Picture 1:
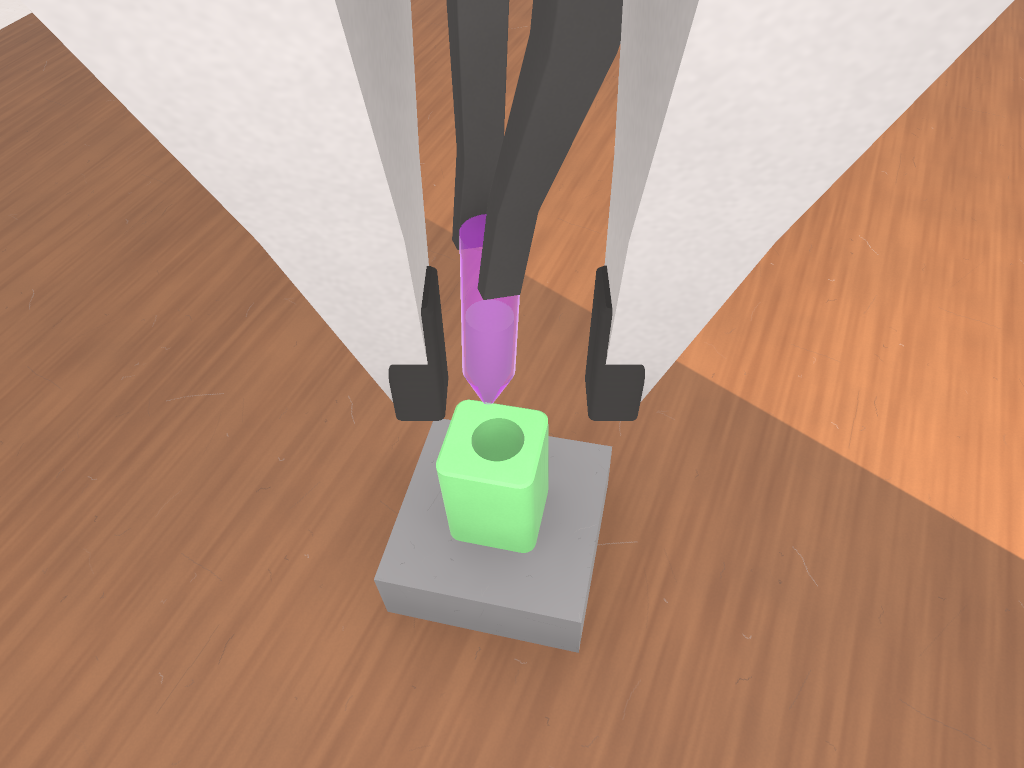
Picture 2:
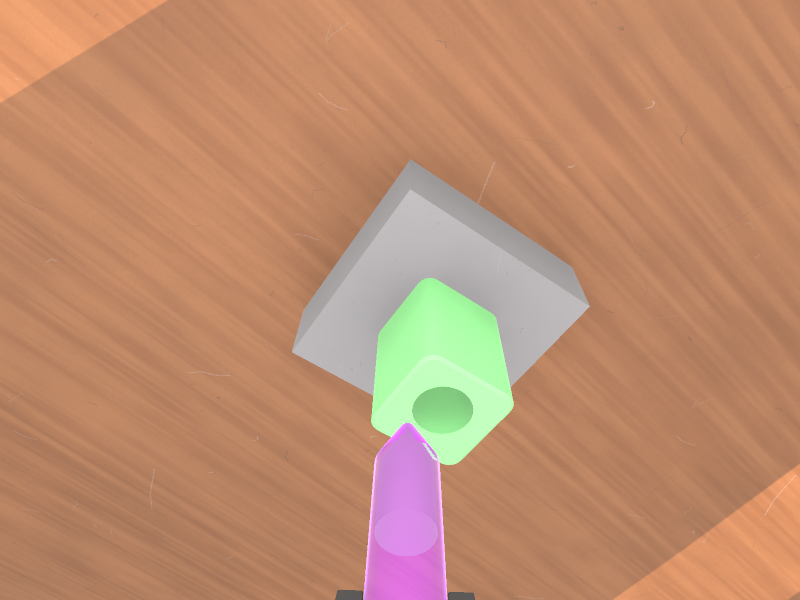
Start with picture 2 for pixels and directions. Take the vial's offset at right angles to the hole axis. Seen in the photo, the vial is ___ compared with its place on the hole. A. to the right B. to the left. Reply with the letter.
B
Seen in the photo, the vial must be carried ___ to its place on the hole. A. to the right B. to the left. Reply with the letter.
A
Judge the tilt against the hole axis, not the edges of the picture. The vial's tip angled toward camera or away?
away
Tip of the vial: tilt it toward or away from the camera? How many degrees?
Toward, 5°
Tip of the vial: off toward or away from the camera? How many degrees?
Away, 5°
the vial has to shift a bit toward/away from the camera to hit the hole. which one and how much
away, 1.3 mm
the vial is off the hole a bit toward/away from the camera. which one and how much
toward, 1.3 mm
